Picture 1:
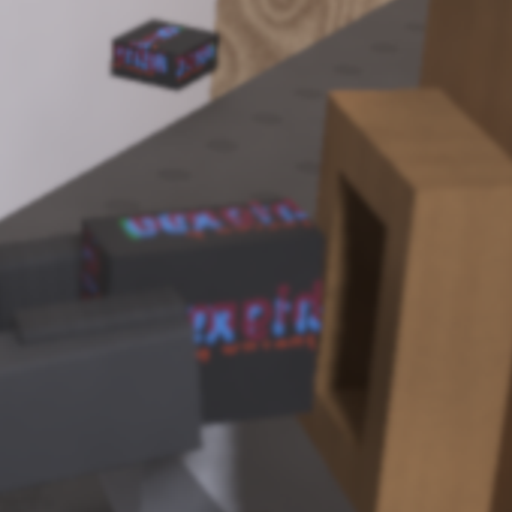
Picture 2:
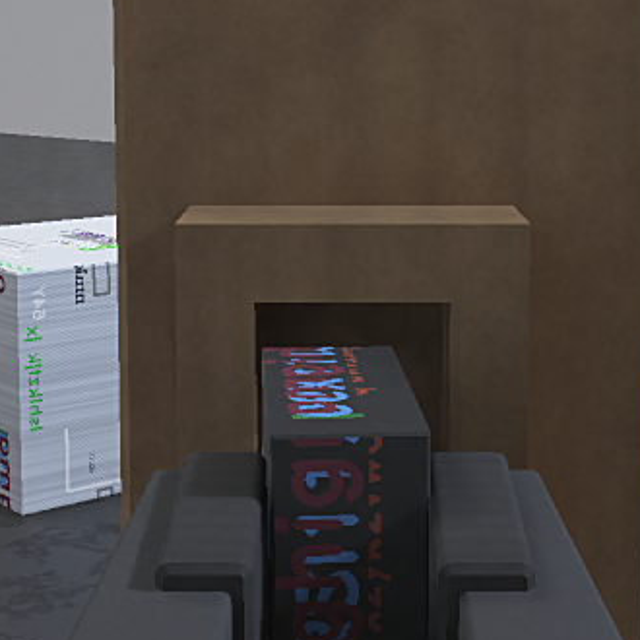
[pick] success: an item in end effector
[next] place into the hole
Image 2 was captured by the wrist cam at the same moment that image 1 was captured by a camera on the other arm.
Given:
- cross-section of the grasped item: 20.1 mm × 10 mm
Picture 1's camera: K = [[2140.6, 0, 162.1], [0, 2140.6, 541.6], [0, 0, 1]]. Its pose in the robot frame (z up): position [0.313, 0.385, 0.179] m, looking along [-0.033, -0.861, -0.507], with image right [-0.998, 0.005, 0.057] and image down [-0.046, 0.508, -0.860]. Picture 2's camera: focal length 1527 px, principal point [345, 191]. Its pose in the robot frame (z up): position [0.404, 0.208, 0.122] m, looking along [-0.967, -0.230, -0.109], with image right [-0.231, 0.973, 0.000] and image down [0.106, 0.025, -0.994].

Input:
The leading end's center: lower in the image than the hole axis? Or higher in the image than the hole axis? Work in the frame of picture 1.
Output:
Higher
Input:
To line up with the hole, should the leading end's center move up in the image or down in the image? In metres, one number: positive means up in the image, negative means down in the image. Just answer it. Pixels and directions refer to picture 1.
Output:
-0.0011
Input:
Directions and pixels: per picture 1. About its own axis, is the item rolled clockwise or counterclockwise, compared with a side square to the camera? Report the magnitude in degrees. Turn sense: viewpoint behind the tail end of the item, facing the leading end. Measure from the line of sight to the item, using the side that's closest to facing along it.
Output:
Clockwise, 26 deg
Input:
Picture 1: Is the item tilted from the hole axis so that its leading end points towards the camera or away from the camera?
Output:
Away
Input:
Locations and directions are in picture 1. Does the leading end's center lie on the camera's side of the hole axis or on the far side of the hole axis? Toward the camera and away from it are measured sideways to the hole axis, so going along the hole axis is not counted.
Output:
Far side
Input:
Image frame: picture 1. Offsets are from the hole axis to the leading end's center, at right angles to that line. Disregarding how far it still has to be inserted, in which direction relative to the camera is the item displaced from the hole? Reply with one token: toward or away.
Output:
away
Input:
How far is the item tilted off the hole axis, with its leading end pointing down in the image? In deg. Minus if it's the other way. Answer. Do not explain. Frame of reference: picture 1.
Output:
-4
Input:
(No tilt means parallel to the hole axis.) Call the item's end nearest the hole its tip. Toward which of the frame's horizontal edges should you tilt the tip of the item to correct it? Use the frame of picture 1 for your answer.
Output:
Toward the bottom edge
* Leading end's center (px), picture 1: [302, 305]
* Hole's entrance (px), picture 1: [350, 313]
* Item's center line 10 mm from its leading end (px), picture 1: [212, 315]
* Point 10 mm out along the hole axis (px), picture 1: [258, 318]
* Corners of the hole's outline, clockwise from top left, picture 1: [339, 169], [387, 227], [360, 458], [316, 391]
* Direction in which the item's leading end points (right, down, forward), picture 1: [0.95, -0.14, 0.28]
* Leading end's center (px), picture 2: [327, 473]
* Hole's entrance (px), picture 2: [352, 459]
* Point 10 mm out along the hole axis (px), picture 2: [353, 497]
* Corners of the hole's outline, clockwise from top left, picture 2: [254, 302], [450, 302], [448, 613], [256, 613]
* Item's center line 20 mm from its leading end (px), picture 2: [347, 571]
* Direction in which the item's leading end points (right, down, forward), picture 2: [-0.08, -0.14, 0.99]
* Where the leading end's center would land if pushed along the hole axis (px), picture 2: [327, 456]
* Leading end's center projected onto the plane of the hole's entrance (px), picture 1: [344, 303]
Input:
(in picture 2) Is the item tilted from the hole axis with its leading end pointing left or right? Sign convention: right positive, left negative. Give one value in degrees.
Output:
-5
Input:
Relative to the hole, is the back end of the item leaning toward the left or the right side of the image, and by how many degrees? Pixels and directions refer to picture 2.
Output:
Toward the right side, 5 degrees
